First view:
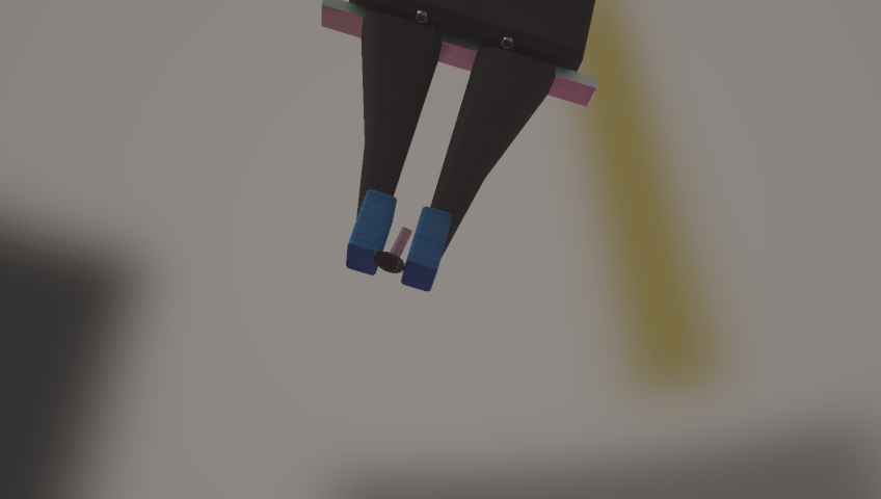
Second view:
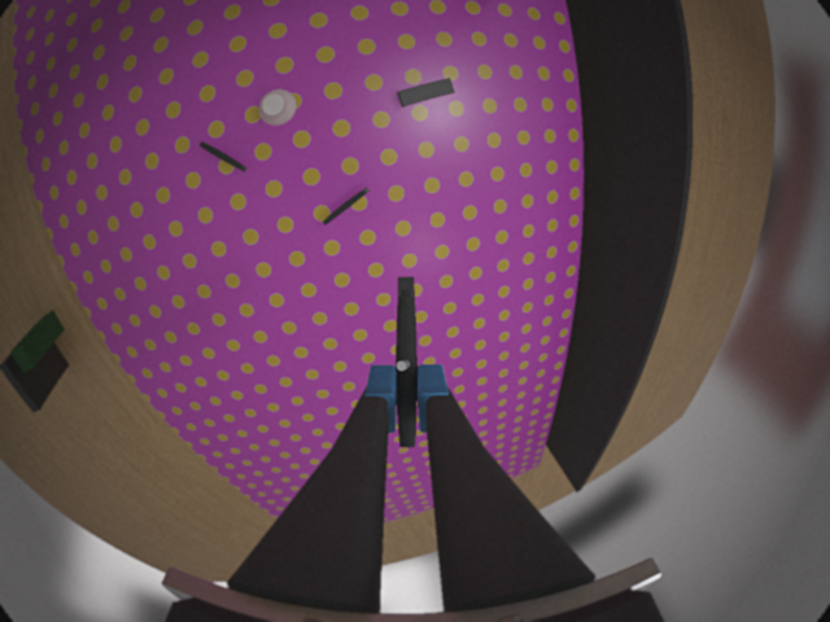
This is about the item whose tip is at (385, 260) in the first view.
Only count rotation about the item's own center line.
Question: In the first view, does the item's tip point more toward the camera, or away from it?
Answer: toward

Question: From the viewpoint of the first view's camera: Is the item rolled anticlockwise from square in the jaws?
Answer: no

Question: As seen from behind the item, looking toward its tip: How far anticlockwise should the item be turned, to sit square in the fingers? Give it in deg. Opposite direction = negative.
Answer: -9.5

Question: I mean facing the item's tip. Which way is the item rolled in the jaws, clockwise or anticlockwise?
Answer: clockwise

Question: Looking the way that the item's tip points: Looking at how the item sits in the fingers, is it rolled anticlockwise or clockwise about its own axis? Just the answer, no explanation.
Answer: anticlockwise
